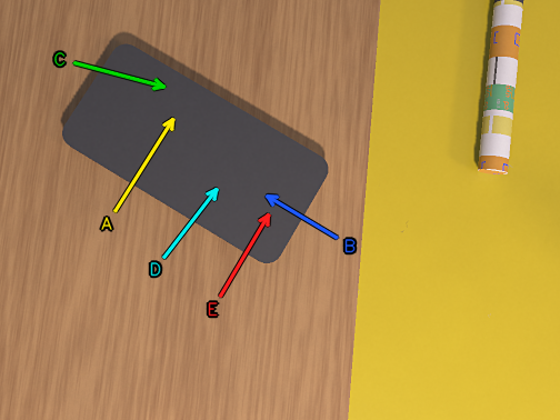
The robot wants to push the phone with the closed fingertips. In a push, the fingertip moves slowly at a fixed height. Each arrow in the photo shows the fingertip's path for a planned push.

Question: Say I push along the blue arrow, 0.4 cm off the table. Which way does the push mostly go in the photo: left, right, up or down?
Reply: left

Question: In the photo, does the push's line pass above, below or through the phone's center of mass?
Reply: Through it

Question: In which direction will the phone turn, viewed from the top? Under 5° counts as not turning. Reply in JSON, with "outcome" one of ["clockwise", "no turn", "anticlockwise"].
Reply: {"outcome": "no turn"}
